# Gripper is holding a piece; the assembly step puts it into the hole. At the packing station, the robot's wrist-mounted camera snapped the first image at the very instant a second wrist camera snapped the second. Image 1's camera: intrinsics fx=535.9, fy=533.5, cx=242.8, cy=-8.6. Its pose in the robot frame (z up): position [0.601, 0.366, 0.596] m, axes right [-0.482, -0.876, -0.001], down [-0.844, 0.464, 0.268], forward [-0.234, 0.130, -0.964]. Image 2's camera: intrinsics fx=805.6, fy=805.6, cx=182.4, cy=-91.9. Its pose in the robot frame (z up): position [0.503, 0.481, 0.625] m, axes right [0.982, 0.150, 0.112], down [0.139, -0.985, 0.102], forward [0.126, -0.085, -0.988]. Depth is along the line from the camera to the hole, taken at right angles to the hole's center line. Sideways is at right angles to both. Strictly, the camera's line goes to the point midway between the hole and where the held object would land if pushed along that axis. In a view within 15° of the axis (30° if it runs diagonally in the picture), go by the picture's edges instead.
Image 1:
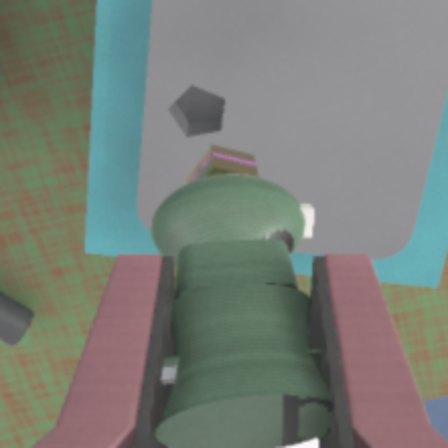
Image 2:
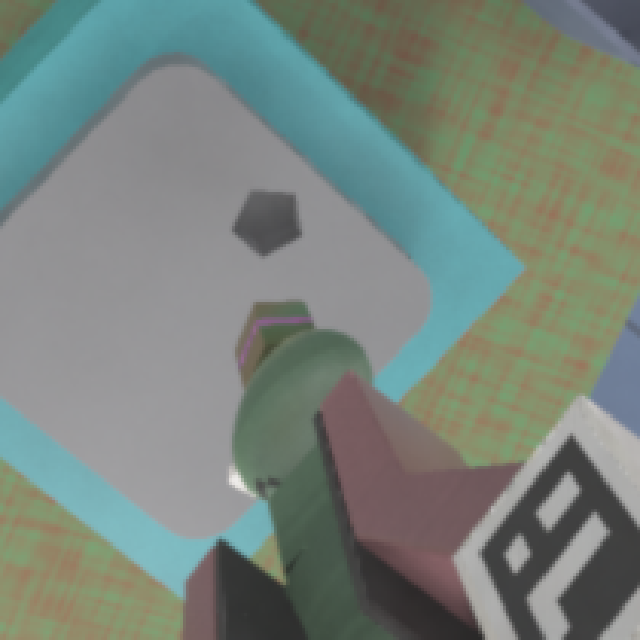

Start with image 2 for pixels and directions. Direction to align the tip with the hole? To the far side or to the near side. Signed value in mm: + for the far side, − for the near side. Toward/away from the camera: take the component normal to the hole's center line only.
-3.7
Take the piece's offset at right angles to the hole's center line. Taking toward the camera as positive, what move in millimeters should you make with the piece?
3.7 mm
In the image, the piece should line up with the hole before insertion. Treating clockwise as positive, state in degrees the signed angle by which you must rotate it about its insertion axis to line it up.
+7°
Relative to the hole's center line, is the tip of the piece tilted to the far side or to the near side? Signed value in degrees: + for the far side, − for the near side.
-7
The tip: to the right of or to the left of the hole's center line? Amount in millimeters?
Left, 6.2 mm
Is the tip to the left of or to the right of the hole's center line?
Left
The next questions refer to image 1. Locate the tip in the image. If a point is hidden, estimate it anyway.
[223, 173]
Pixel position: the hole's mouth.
[198, 112]
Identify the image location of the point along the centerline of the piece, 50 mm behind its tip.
[248, 397]
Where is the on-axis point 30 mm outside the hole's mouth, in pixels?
[186, 185]
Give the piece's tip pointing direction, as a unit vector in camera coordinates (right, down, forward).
[-0.09, -0.19, 0.98]
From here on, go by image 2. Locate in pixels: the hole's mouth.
[268, 221]
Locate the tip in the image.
[275, 329]
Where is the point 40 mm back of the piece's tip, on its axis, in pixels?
[350, 570]
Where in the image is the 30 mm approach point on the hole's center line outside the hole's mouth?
[307, 310]
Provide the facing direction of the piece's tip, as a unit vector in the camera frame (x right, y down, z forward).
[-0.12, -0.23, 0.97]
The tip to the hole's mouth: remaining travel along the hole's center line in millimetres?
25.8 mm
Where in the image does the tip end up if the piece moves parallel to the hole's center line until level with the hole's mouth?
[246, 250]
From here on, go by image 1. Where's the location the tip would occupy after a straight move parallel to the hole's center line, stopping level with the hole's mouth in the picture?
[227, 112]
